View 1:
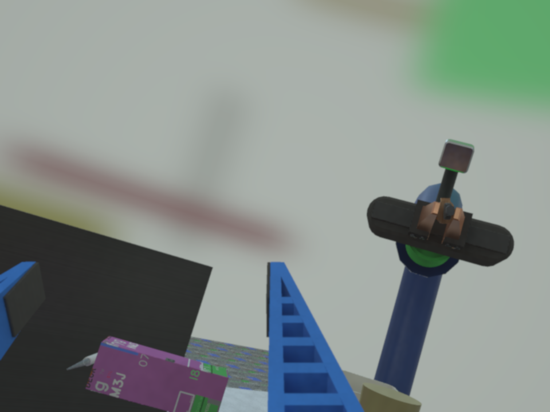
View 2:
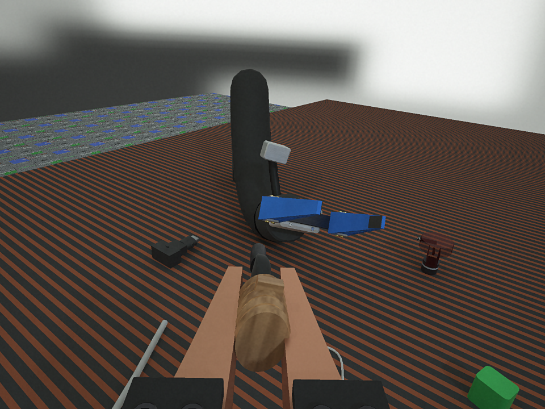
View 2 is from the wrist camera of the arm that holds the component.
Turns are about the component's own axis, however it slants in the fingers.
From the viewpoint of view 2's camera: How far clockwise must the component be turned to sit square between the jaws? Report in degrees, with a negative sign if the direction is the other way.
-12
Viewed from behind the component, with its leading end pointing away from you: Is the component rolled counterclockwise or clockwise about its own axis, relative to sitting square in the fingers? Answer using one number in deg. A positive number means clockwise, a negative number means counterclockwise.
12
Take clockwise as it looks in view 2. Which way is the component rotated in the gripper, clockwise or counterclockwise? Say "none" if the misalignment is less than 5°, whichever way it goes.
Clockwise
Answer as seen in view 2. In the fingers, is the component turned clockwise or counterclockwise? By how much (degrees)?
Clockwise, 12°
